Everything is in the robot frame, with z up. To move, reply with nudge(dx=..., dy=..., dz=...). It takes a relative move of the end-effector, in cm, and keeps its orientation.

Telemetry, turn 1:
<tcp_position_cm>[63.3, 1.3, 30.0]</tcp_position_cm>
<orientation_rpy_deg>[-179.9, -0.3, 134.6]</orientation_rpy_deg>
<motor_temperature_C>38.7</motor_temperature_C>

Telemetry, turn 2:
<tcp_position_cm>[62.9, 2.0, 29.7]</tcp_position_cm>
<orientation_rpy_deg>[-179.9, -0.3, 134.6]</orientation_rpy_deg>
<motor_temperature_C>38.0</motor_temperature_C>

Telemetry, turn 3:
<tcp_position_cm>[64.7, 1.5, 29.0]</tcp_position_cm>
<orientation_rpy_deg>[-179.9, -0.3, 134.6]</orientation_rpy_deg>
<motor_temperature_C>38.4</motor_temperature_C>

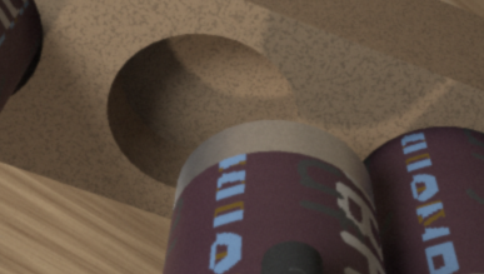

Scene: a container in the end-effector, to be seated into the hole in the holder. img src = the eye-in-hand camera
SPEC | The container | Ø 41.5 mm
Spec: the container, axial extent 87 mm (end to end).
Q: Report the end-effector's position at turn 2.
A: [62.9, 2.0, 29.7]

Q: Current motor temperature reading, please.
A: 38.4 C

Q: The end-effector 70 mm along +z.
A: nudge(dx=0.0, dy=0.0, dz=7.0)
